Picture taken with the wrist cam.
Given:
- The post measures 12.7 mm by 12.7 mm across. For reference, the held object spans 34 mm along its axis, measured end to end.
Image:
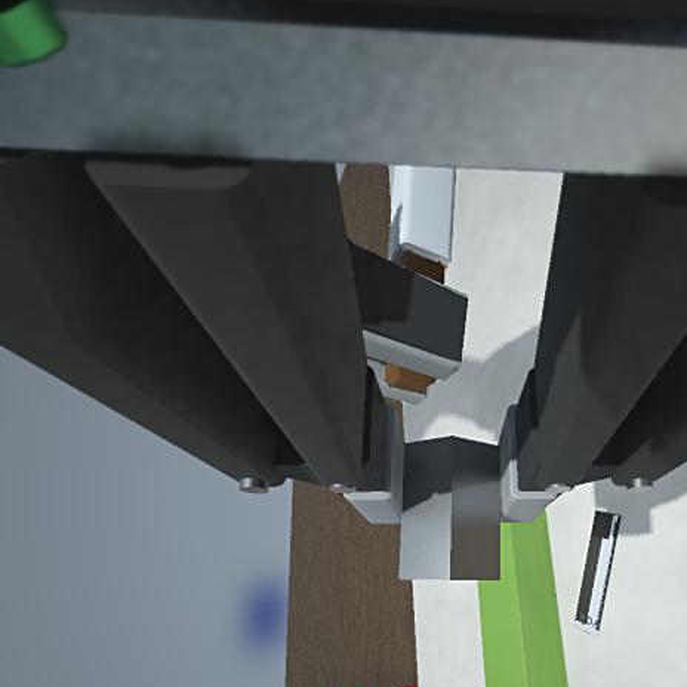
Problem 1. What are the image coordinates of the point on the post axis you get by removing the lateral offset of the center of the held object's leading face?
[406, 452]
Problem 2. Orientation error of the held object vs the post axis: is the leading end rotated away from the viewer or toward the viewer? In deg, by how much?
3 deg away
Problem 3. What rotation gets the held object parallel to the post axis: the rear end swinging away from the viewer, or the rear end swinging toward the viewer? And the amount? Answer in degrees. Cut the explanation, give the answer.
3 deg away
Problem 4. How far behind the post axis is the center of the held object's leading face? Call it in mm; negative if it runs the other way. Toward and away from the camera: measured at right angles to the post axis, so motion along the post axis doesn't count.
-4.9
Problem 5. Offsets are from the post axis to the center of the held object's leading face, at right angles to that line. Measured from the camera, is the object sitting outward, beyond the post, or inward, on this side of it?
Inward
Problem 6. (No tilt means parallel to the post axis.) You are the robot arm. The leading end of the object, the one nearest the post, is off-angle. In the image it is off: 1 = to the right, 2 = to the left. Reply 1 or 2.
2
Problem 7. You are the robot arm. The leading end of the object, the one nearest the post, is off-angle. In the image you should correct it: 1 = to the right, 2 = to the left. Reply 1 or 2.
1
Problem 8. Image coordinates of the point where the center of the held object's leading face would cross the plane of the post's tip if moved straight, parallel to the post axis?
[456, 382]
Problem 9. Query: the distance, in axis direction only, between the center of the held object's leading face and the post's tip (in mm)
19.8
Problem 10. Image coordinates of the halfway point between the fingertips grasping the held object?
[452, 484]
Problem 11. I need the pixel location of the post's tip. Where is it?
[410, 385]
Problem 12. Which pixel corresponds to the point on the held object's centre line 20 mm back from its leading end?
[451, 524]
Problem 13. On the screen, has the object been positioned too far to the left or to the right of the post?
It has been positioned too far to the right.
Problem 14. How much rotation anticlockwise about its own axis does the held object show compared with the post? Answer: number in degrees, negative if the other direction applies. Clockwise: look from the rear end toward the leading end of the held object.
25
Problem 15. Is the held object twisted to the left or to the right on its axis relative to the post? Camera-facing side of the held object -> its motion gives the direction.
left
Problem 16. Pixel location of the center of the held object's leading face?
[452, 451]
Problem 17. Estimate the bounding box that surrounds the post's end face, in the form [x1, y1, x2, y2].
[387, 374, 434, 395]
